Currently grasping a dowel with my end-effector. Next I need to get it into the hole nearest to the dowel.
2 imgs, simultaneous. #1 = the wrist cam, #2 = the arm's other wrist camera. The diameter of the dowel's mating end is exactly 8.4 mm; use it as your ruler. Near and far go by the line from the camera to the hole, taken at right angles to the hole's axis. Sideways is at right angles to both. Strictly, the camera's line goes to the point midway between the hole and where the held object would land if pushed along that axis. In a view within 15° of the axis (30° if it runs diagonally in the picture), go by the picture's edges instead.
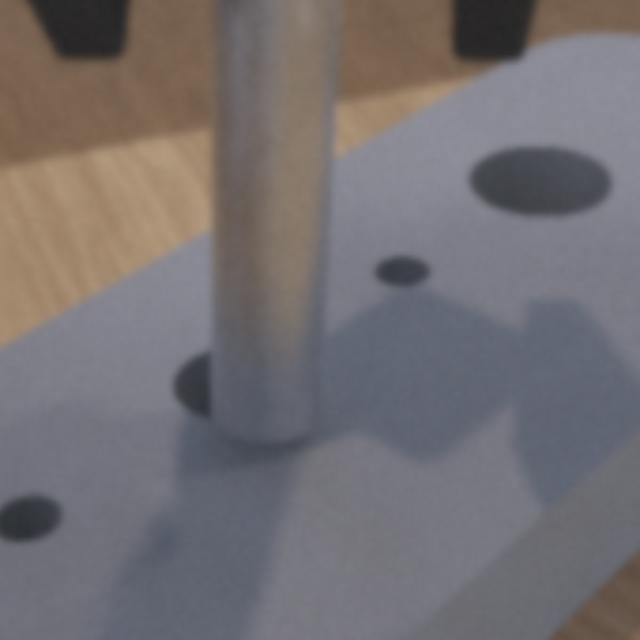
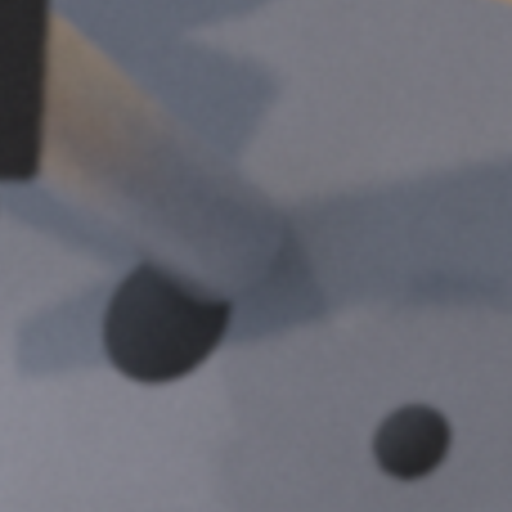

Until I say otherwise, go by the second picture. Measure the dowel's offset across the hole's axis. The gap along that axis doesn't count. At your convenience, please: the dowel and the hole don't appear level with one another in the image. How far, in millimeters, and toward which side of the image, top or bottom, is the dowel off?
Toward the top, 6 mm

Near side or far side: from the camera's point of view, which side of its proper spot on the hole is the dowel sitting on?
Near side

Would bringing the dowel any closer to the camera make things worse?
Yes

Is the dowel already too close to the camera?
Yes

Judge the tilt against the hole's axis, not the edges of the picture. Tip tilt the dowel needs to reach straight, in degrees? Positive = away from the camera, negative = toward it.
+6°

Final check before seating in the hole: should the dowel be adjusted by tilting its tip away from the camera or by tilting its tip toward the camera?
It should be adjusted by tilting its tip 6° away from the camera.

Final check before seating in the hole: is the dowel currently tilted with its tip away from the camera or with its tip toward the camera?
It is tilted with its tip 6° toward the camera.
